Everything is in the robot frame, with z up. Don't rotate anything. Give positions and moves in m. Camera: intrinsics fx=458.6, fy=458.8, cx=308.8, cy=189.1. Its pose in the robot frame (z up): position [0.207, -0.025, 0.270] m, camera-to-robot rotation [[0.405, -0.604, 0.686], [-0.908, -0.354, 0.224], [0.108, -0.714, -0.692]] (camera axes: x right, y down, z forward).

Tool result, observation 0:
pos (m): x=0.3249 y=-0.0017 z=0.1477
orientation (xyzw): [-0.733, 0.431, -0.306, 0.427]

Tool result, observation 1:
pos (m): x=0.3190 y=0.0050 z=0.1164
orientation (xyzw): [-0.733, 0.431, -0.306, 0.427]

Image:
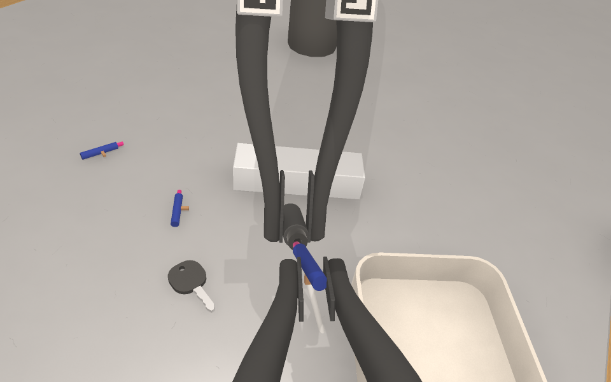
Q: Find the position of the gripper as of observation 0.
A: x=0.3249 y=-0.0017 z=0.1477
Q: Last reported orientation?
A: [-0.733, 0.431, -0.306, 0.427]
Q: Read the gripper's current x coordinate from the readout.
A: 0.3190 m
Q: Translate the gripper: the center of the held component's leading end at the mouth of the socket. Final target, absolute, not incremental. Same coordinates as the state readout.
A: x=0.3213 y=0.0052 z=0.1157
